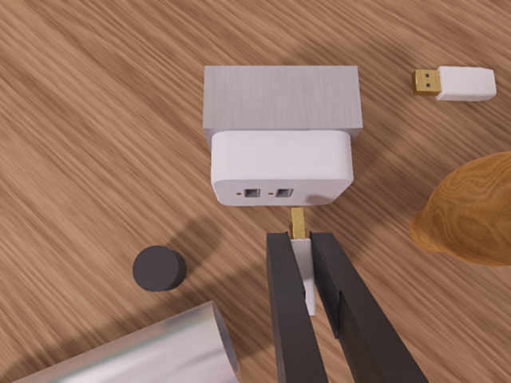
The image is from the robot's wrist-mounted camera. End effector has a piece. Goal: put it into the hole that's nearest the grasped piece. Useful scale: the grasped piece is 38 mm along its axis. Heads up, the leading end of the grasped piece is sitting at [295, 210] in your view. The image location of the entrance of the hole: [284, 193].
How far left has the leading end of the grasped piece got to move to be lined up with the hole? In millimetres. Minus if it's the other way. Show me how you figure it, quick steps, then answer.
Tip at [295, 210], hole at [284, 193]
Gap along the axis ≈ 6.9 mm
Pushed straight in, it lands at [294, 193]
Its miss has a component of 10.6 px right
Scale that way ≈ 2.58 px/mm
Offset = 10.6 / 2.58 = 4.1 mm
Final answer: 4.1
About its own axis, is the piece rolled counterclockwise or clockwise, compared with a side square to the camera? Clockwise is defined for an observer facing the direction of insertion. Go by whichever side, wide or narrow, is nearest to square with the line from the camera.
clockwise
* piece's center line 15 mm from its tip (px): [298, 249]
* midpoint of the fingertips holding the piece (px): [298, 248]
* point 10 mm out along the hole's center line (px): [284, 218]
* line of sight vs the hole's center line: 76°
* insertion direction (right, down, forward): [-0.01, -0.97, 0.25]
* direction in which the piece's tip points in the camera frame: [-0.05, -0.96, 0.28]
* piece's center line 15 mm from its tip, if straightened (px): [296, 249]
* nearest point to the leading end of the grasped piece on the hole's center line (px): [284, 210]
